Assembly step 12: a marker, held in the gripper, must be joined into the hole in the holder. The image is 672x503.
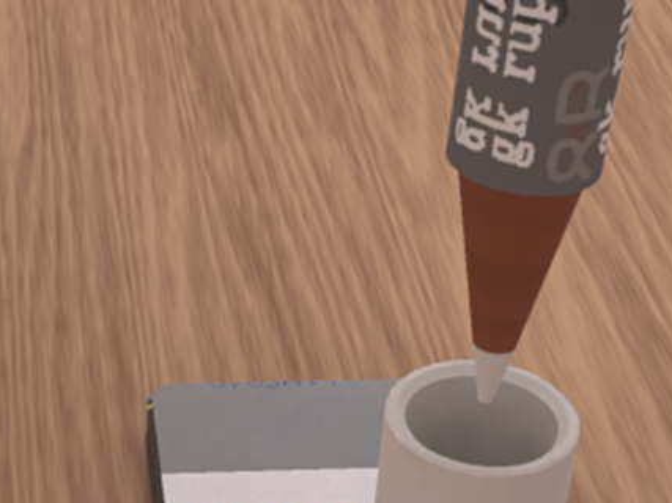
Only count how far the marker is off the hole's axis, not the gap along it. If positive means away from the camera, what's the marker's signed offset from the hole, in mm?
-1.2 mm
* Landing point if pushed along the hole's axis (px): (482, 419)
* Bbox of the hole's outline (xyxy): [405, 369, 559, 461]
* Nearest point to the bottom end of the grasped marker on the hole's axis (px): (485, 393)
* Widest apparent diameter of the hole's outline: 155 px
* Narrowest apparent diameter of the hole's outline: 90 px
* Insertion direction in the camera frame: [-0.07, 0.81, 0.58]
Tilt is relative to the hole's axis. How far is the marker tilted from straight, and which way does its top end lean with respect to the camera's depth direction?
4 degrees, top end away from the camera
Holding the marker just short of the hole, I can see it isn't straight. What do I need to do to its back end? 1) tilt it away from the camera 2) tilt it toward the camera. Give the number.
2
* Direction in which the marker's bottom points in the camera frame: [-0.08, 0.85, 0.52]
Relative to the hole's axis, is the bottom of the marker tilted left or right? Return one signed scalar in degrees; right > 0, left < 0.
0
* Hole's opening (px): (482, 413)
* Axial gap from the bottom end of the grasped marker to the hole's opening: 3.0 mm
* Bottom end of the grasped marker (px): (485, 399)
